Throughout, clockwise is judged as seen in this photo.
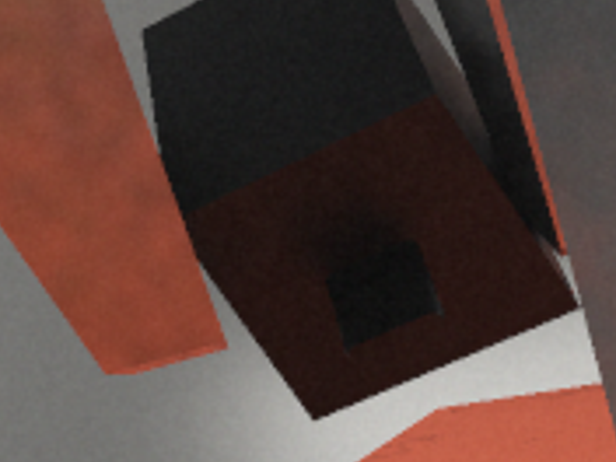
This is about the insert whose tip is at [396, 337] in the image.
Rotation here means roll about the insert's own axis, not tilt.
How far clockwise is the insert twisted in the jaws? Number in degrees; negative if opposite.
-14.3
